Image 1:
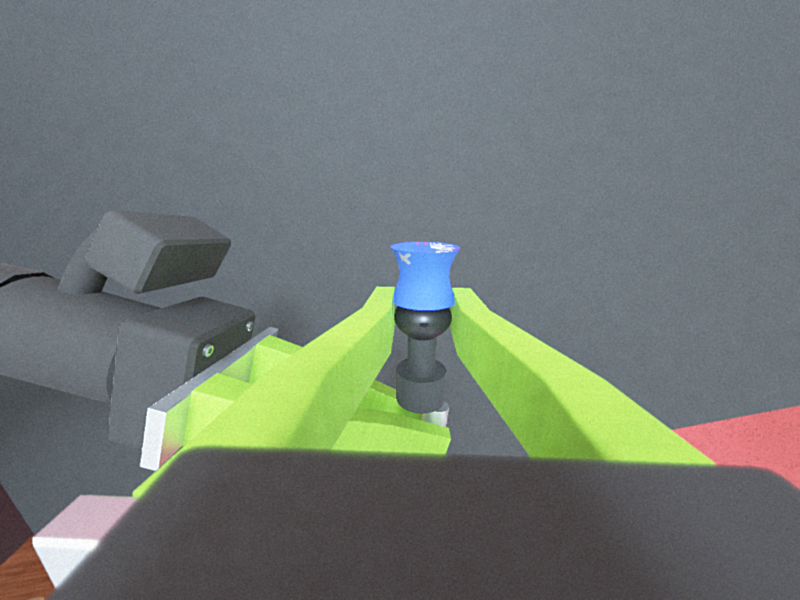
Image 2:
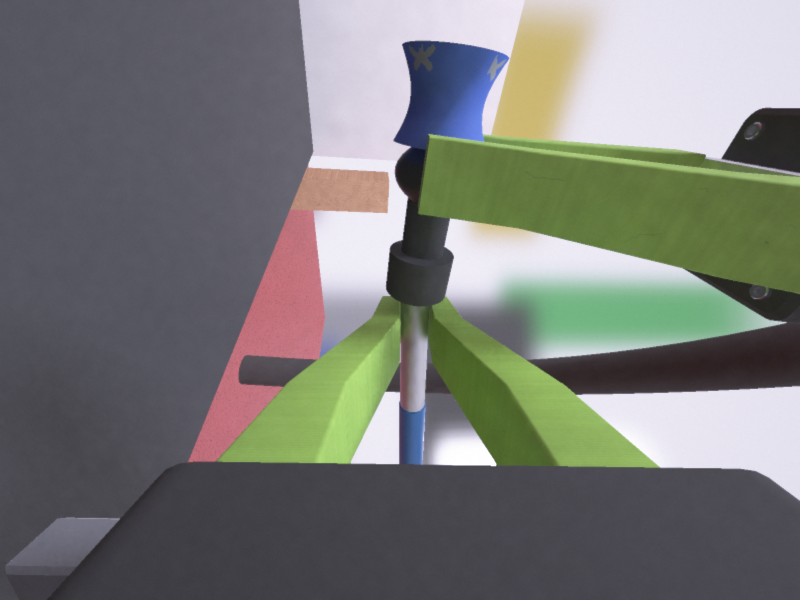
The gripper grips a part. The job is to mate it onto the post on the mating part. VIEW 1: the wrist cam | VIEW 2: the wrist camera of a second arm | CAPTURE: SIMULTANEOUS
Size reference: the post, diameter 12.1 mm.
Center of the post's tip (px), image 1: (436, 404)
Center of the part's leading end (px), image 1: (420, 398)
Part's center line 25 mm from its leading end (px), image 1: (421, 350)
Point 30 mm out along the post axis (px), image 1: (444, 345)
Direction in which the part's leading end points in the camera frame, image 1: [-0.01, 0.95, 0.32]
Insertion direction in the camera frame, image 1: [-0.11, 0.97, 0.21]
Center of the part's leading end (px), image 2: (415, 290)
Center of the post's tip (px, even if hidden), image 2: (415, 287)
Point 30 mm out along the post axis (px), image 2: (417, 211)
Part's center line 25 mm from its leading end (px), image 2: (426, 226)
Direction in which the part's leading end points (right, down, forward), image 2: [-0.12, 0.84, 0.53]
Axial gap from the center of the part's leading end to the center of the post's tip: 2.3 mm
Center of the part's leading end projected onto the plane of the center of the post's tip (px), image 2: (415, 295)
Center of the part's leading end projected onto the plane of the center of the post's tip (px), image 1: (419, 402)
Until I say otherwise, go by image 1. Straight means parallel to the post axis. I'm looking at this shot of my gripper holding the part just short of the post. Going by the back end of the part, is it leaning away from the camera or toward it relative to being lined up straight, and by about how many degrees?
Toward the camera, 7.4°
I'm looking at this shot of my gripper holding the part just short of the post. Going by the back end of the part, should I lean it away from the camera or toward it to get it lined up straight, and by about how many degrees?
Away from the camera, 7.4°
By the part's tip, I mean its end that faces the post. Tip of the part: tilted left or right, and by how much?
Right by 4.8°
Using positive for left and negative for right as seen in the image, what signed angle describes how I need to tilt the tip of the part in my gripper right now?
4.8°
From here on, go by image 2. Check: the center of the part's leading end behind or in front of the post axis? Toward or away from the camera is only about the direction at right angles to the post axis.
In front
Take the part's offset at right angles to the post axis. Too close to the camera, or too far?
Too close.
